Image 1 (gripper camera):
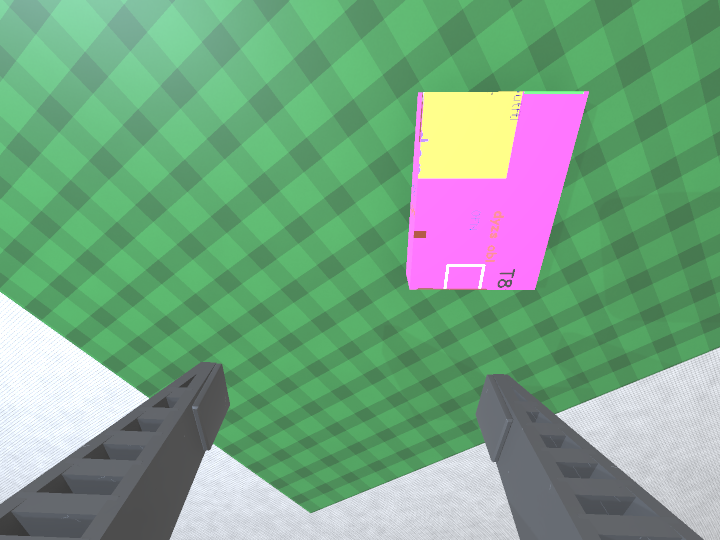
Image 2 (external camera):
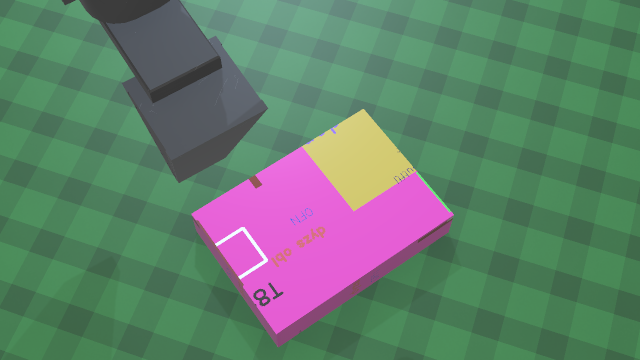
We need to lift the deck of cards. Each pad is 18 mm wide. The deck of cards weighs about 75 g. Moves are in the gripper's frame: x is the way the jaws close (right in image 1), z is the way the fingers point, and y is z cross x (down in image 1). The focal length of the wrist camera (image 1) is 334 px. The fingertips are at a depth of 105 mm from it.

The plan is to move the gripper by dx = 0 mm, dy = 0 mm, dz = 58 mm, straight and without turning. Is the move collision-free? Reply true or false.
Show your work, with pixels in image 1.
Path of the gripper's tip: (353, 389) to (357, 293)
Height above the table: 85 mm to 27 mm
Nothing is in the way.
Answer: true

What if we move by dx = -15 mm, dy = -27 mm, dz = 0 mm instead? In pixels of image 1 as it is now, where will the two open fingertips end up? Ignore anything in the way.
(157, 310) and (445, 322)

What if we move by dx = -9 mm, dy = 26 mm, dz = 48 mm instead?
(254, 346) and (420, 353)

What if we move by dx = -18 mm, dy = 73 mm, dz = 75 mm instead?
(259, 377) and (389, 382)

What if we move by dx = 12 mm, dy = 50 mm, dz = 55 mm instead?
(300, 374) and (451, 381)
